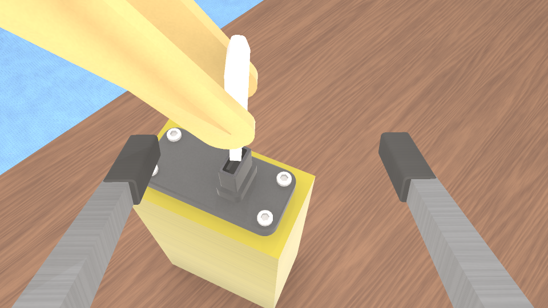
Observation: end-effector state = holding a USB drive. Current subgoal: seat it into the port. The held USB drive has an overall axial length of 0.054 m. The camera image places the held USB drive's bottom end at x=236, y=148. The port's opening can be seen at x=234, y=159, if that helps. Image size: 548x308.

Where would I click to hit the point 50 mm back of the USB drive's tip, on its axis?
x=237, y=56
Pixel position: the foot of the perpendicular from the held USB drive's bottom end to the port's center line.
x=234, y=156
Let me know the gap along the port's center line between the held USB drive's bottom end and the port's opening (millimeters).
2.7 mm
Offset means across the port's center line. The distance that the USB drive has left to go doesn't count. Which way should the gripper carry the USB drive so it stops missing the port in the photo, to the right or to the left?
It should carry it to the left.
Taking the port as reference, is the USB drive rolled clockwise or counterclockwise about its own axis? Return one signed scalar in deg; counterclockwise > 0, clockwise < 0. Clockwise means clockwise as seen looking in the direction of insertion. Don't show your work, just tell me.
23
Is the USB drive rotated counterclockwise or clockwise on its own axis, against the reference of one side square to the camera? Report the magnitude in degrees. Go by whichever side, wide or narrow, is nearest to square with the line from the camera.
clockwise, 3°
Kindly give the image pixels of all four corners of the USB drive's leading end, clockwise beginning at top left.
x=231, y=135, x=242, y=135, x=241, y=161, x=229, y=160
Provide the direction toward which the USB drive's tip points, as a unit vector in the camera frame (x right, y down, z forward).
[-0.08, 0.52, 0.85]
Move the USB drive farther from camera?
No
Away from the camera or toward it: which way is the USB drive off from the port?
away
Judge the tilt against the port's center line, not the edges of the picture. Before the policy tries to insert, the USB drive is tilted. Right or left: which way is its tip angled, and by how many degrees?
Left, 4 degrees
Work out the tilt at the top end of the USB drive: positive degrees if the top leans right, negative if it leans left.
+4°
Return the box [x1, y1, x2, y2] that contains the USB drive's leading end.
[229, 135, 242, 161]
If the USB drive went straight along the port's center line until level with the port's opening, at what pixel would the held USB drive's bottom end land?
x=236, y=151
